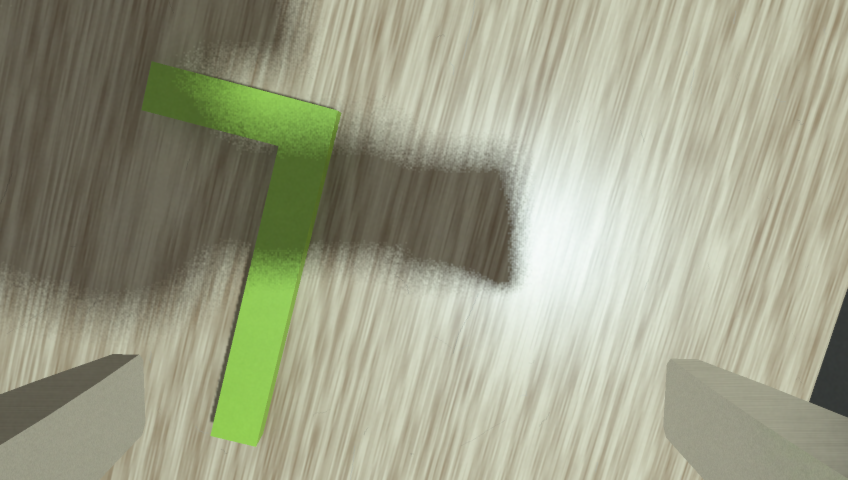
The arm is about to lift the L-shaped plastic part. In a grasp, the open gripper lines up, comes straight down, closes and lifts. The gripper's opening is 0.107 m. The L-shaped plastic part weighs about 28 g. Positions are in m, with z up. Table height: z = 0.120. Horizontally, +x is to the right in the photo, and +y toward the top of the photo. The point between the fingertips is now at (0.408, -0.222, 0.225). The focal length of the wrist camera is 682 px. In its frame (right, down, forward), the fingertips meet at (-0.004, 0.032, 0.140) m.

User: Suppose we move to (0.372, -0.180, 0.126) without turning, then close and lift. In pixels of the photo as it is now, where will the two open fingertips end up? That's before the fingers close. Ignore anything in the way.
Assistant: (142, 173) and (456, 177)

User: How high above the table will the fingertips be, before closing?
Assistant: 0.006 m

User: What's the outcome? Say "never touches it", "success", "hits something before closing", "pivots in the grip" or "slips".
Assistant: success

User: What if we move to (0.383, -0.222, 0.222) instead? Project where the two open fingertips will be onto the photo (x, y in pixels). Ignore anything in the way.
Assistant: (23, 388) and (539, 391)

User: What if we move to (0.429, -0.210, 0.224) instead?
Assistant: (245, 333) and (764, 338)

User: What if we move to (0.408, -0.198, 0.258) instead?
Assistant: (54, 313) and (749, 319)

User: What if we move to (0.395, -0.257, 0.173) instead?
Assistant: (171, 449) and (545, 450)
